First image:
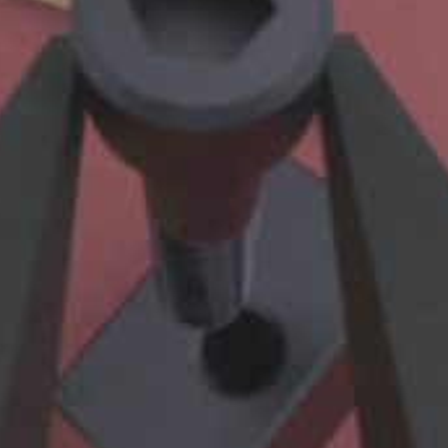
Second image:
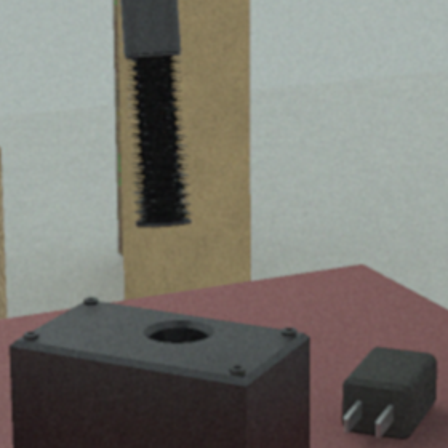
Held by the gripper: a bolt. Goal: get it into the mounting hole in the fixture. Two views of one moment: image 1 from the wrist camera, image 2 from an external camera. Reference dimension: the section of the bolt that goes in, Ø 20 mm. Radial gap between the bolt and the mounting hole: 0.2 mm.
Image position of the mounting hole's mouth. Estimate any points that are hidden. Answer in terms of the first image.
(238, 348)
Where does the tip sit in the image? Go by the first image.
(203, 286)
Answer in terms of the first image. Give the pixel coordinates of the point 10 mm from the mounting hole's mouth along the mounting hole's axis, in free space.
(231, 339)
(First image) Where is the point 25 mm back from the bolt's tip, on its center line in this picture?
(202, 250)
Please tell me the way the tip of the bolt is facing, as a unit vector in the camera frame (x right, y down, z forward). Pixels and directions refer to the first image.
[0.02, 0.48, 0.88]
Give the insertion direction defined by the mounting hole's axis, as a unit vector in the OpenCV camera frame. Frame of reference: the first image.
[0.22, 0.46, 0.86]
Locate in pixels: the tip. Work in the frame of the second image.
(163, 225)
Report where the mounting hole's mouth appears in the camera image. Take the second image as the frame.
(178, 331)
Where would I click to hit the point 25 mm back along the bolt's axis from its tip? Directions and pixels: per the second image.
(159, 150)
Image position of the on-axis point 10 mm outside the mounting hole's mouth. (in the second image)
(178, 303)
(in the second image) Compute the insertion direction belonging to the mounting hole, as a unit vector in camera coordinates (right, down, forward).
[0.01, 0.97, 0.23]
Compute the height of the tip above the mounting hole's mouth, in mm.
38.4
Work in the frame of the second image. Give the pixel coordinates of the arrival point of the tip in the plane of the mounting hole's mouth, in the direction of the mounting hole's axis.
(165, 333)
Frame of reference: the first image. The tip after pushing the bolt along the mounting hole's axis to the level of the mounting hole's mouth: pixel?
(235, 328)
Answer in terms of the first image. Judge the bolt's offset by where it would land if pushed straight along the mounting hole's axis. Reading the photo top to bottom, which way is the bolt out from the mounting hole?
Toward the top
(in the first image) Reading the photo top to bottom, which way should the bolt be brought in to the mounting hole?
Toward the bottom
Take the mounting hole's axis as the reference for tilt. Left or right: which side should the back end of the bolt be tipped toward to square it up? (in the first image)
Left
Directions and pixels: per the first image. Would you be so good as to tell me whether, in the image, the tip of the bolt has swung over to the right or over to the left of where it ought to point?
It has swung 12° over to the left.
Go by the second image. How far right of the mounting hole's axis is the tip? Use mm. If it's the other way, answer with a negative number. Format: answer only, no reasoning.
-4.6
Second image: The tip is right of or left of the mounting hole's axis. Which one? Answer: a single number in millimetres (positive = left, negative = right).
4.6
